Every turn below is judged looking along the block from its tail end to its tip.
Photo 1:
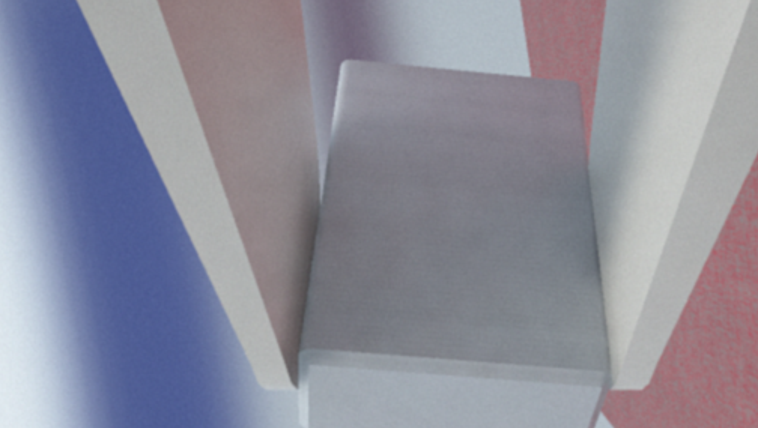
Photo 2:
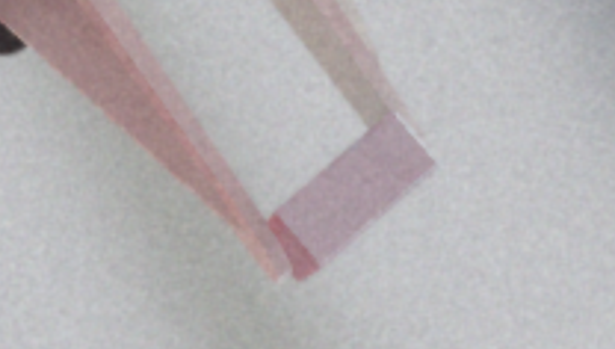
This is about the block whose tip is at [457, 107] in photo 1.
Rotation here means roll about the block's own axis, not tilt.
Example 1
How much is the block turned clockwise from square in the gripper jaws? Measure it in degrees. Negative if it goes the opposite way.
6
